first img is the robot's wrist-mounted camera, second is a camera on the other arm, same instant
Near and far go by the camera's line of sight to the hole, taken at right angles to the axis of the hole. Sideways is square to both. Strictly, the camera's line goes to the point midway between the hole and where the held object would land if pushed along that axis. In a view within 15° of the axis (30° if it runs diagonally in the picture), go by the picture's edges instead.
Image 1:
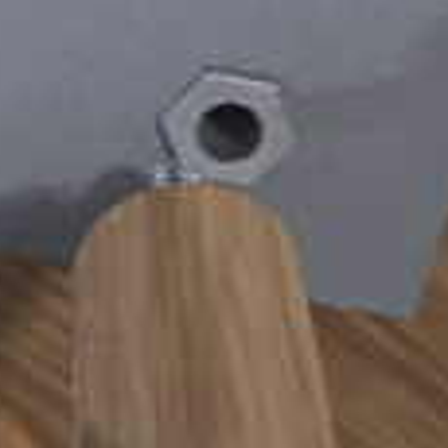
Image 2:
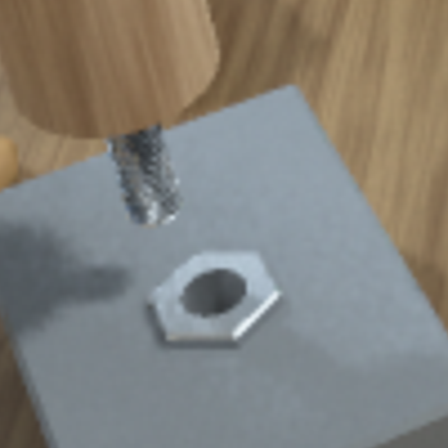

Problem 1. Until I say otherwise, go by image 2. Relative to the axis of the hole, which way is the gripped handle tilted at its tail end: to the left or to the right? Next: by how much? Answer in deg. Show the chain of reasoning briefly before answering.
Leading end at (155, 209)
20 mm back along its center line: (115, 70)
If it were straight, that would be at (108, 68)
The difference has a component of 6.0 px to the right
At about 10.1 px/mm, that's 6.0 / 10.1 = 0.6 mm
Its tail end leans asin(0.6 / 20) = 2° that way, so its leading end points to the left
Answer: right, 2 degrees
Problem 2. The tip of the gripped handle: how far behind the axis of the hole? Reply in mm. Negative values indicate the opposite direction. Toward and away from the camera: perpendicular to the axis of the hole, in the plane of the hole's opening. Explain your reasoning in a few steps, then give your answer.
Image 2: leading end at (155, 209), hole at (213, 292)
Image 1: leading end at (174, 185), hole at (229, 133)
Let g be the gap along the axis, d the offset away from image 2's camera, and s the offset to the right in image 2
s ≈ -3.1 mm
In image 2 it looks 10.6 mm out along the axis: 0.74 g + 0.68 d + 0.01 s = 10.6
In image 1 it looks -6.2 mm across the axis (right is positive): -0.92 d + 0.39 s = -6.2
Solving: g = 9.4 mm, d = 5.4 mm
Answer: +5.4
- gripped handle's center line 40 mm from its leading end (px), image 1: (201, 407)
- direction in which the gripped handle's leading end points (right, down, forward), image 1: [-0.08, -0.65, 0.76]
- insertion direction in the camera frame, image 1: [-0.04, -0.66, 0.75]
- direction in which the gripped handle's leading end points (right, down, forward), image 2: [0.03, 0.75, 0.66]
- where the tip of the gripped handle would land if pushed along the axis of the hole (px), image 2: (175, 270)
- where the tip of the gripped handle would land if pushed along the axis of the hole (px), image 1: (173, 145)
